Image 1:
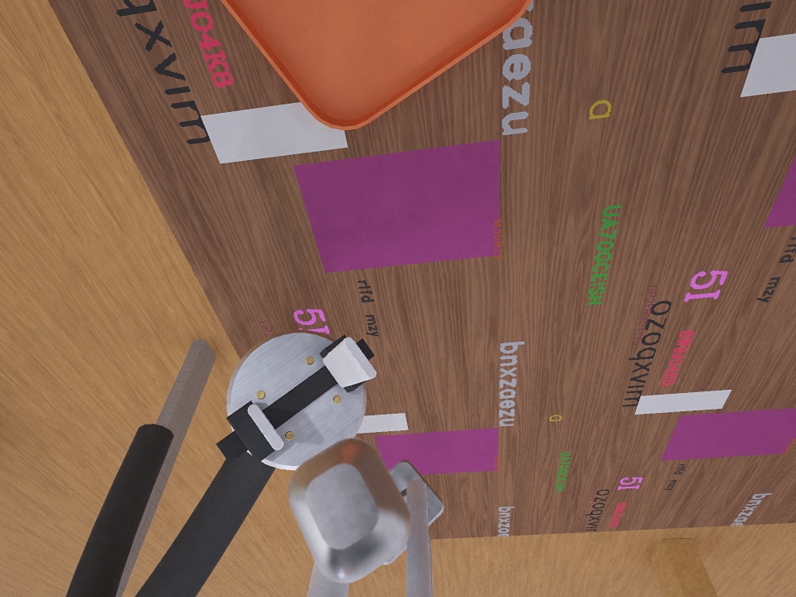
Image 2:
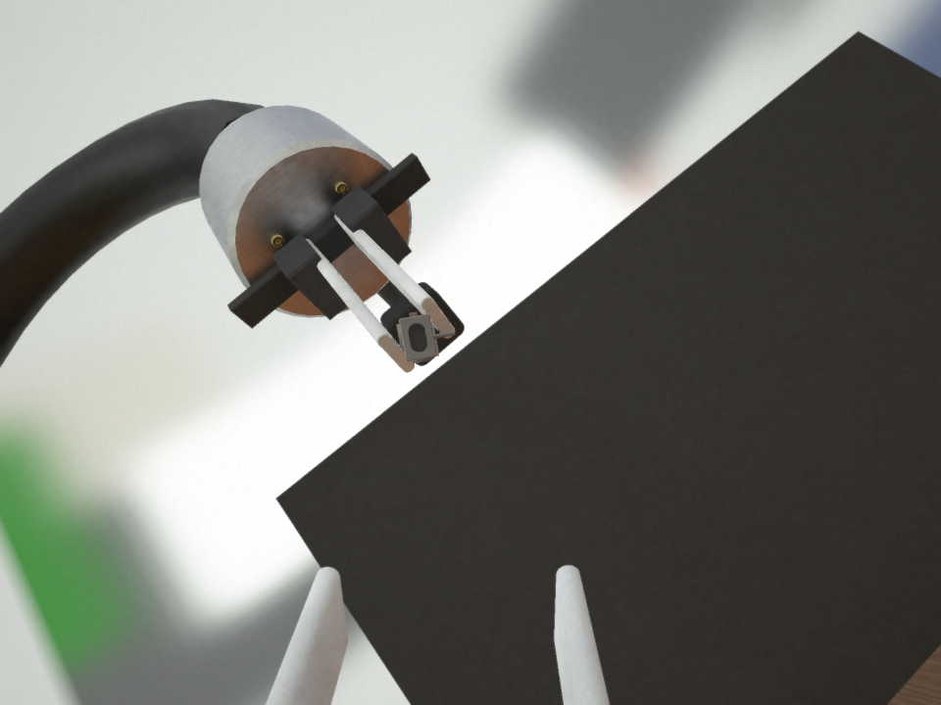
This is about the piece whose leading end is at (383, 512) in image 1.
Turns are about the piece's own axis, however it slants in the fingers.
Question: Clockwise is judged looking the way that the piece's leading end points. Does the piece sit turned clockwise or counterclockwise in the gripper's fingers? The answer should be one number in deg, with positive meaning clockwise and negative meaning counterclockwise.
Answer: -30

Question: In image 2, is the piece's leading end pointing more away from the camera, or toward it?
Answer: toward

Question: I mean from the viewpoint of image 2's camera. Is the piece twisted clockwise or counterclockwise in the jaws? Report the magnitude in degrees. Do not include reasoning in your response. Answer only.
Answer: clockwise, 30°
